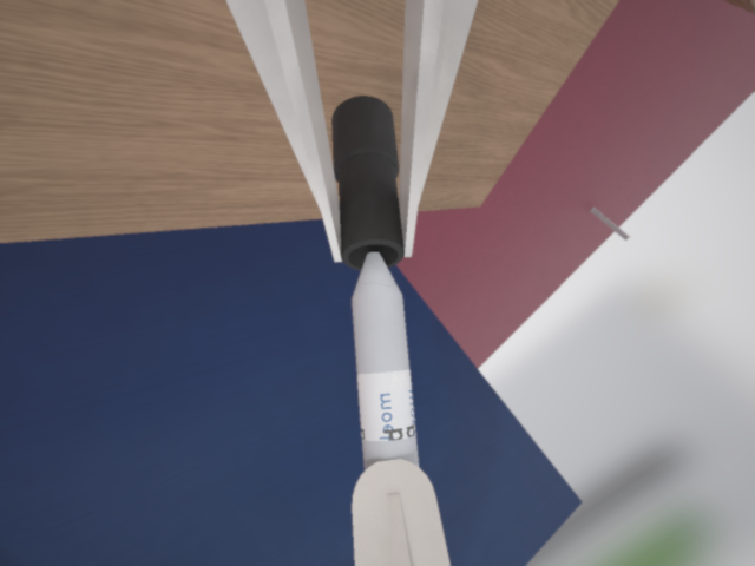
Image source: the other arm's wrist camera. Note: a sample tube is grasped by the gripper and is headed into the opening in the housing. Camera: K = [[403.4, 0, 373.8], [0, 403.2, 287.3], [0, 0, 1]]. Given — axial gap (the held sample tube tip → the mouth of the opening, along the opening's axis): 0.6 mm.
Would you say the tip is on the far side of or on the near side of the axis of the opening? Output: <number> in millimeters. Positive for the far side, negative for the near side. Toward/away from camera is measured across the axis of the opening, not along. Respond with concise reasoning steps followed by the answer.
Tip at [373, 253], opening at [373, 257]
Gap along the axis ≈ 0.6 mm
Pushed straight in, it lands at [373, 252]
Its miss has a component of 5.2 px to the near side
Scale that way ≈ 1.59 px/mm
Offset = 5.2 / 1.59 = 3.3 mm
=> -3.3
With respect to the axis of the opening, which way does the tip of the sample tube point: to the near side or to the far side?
near side
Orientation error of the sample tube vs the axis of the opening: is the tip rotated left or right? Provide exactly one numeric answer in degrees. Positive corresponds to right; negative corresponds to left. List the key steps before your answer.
Tip at [373, 253]
50 mm back along its center line: [388, 426]
If it were straight, that would be at [386, 428]
The difference has a component of 1.3 px right
At about 3.78 px/mm, that's 1.3 / 3.78 = 0.3 mm
Its tail end leans asin(0.3 / 50) = 0° that way
=> 0
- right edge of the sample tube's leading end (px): [379, 253]
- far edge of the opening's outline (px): [374, 268]
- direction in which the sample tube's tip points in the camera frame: [-0.08, -0.98, 0.18]
